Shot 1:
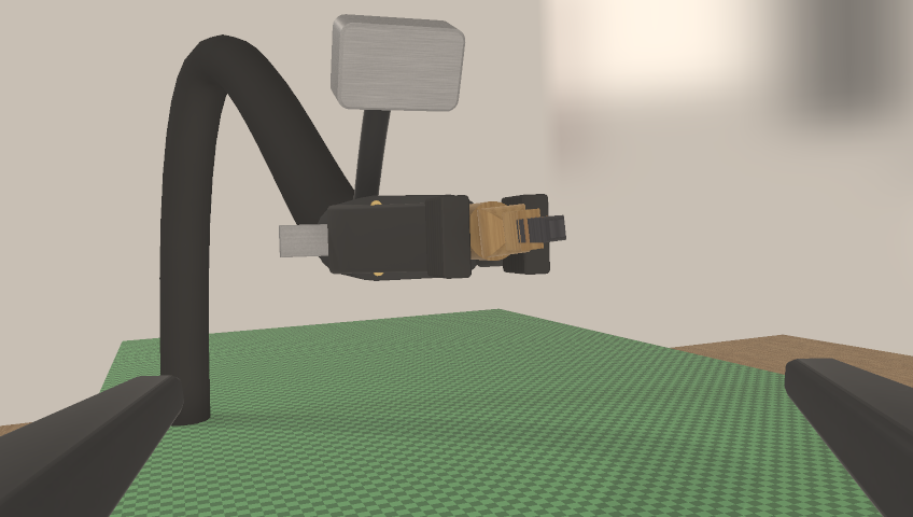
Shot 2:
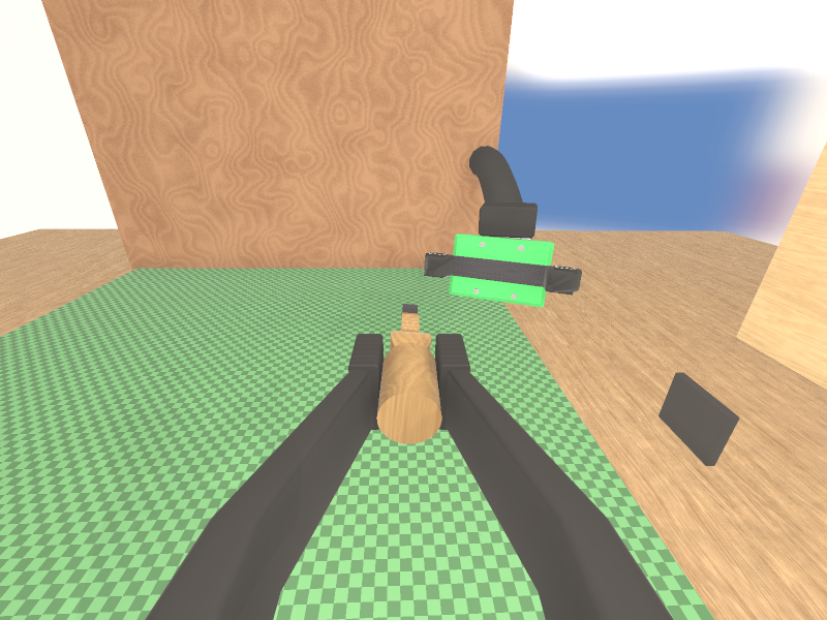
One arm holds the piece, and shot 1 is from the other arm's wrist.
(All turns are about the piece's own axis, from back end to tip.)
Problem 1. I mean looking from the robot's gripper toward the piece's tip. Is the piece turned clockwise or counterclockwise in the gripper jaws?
Clockwise
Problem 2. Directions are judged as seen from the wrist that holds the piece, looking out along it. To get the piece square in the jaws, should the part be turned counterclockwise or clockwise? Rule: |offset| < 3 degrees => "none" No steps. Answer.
Counterclockwise
